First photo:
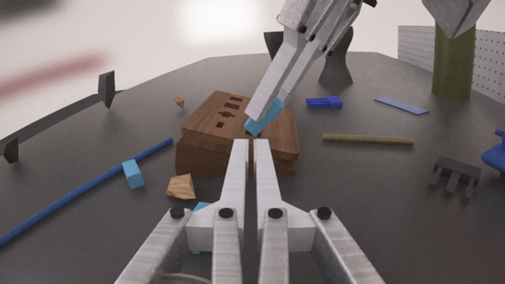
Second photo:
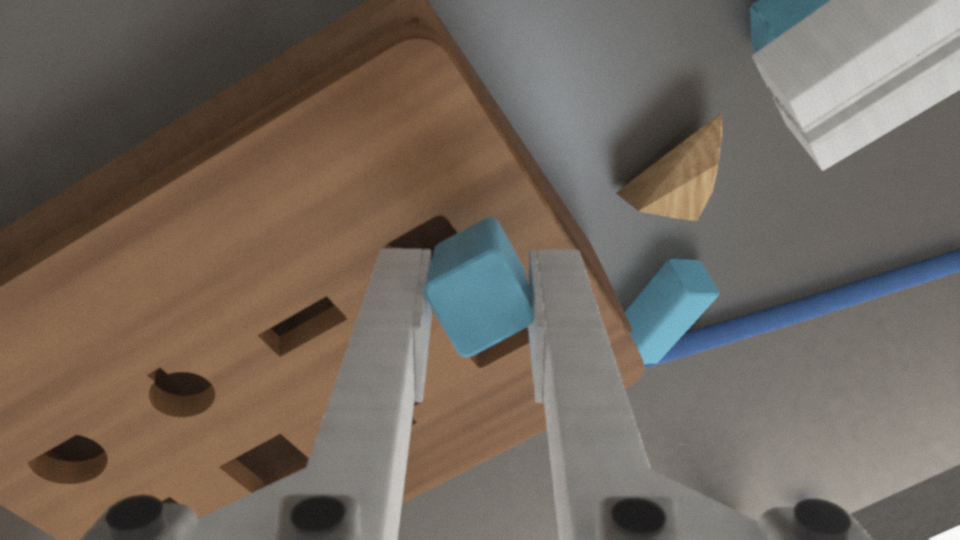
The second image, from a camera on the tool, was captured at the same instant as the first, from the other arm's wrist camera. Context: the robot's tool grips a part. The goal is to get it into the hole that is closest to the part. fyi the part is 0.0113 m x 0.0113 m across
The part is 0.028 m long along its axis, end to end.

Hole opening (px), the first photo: (253, 132)
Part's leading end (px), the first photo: (250, 129)
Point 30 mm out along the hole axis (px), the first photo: (262, 93)
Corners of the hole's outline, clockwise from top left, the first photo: (246, 127), (261, 131), (260, 137), (244, 133)
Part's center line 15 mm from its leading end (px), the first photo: (264, 114)
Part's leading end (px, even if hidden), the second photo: (479, 261)
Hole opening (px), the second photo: (430, 255)
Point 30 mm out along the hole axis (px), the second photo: (461, 386)
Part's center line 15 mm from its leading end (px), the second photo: (479, 281)
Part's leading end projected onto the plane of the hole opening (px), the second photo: (474, 243)
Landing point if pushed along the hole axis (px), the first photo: (249, 135)
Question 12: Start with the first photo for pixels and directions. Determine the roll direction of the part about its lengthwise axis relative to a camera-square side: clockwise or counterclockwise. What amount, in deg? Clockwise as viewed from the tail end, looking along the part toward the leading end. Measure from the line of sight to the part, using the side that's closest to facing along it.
Unclear from this view: somewhere between 14 degrees clockwise and 16 degrees counterclockwise. A closer look or another angle would help.
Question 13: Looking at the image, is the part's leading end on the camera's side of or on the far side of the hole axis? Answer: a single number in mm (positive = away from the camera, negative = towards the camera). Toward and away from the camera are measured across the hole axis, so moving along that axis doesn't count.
-7.0
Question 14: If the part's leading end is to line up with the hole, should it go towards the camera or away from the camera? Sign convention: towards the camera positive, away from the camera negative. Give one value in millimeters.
-7.0
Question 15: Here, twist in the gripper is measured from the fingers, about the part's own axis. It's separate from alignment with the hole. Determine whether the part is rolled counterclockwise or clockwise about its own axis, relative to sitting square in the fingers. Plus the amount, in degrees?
29 degrees counterclockwise
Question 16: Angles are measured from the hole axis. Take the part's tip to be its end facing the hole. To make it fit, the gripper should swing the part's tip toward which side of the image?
Right
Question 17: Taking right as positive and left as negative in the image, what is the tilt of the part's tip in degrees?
-28°
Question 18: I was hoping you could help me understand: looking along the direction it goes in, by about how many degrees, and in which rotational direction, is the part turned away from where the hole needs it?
2° clockwise
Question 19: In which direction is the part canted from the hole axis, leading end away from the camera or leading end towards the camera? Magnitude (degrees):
5 degrees away
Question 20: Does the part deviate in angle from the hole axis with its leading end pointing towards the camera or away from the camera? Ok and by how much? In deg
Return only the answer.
5 degrees away
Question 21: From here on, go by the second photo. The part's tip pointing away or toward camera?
away
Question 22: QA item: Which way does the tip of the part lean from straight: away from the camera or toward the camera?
The tip leans 28° away from the camera.
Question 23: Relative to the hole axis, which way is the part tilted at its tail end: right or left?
Left
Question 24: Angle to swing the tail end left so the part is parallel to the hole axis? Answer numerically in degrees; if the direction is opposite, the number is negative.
-4
